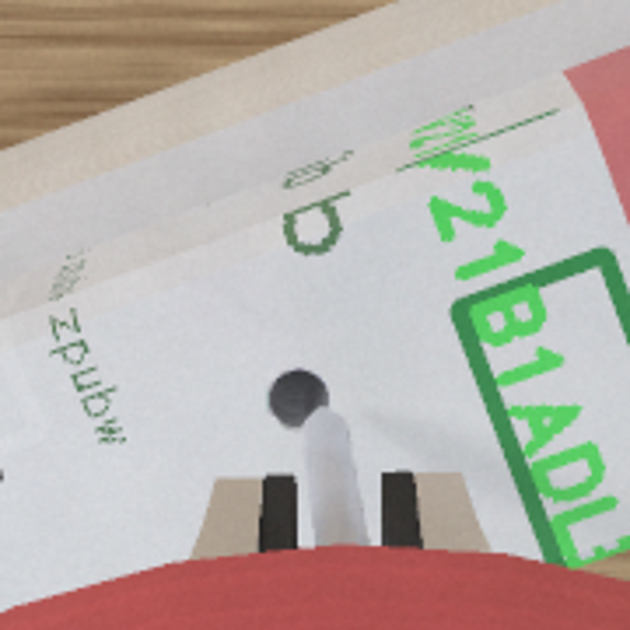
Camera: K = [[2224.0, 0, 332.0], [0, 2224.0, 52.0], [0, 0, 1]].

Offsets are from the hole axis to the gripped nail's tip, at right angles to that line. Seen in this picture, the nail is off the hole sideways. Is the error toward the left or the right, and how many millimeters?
Toward the right, 2 mm
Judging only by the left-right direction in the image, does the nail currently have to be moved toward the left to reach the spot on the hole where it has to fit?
Yes
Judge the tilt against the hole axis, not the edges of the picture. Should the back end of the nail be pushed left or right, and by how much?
Left, 3°
